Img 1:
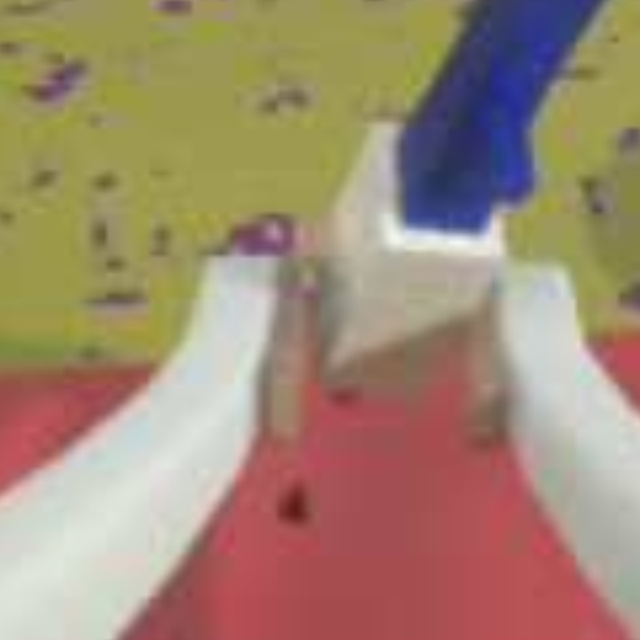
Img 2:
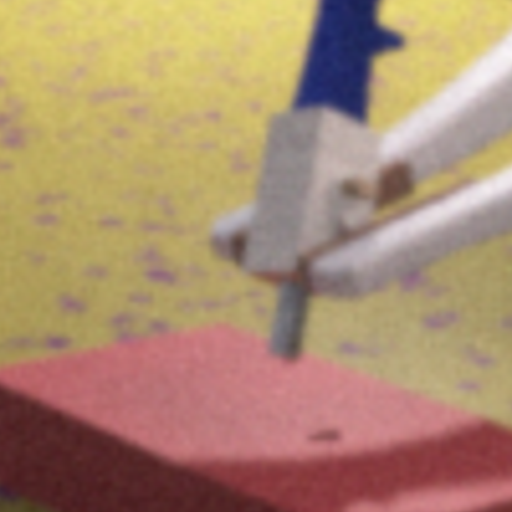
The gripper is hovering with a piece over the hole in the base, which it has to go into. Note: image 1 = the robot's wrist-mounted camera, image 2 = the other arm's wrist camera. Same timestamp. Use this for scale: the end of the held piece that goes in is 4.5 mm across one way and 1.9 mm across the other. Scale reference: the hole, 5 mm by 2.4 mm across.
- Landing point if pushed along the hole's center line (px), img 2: (282, 431)
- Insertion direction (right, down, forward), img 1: [0.02, 0.93, 0.37]
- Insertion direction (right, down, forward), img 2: [-0.05, 0.96, 0.27]
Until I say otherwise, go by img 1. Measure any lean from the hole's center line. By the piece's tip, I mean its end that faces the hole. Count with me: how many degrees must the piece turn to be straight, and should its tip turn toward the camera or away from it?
23 degrees, toward the camera.
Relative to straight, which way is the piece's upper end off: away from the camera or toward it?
Its upper end is off toward the camera.
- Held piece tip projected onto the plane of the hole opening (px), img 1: (340, 474)
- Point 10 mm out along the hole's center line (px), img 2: (330, 352)
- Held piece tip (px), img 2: (285, 358)
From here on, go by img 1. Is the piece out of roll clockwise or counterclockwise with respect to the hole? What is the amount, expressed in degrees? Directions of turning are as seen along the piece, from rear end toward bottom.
Unclear from this view: somewhere between 10° clockwise and 23° counterclockwise. I'd look again from closer, or from another side.
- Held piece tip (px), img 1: (337, 386)
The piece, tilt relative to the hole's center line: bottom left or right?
Left
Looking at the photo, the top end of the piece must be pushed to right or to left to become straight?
left
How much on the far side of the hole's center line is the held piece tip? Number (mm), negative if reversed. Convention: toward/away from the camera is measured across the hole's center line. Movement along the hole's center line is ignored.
+3.2
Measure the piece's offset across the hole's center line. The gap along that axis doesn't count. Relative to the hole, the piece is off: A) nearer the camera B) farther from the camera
B
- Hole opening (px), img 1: (292, 503)
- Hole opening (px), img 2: (326, 436)
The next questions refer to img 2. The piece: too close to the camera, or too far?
Too far
